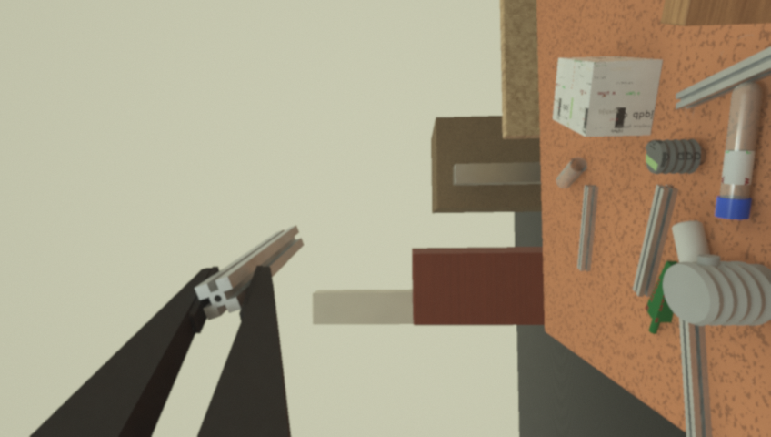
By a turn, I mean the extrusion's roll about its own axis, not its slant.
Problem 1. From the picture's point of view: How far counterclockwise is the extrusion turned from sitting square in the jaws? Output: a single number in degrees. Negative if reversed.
19

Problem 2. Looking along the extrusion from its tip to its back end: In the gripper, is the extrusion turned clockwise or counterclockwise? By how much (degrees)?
19° clockwise
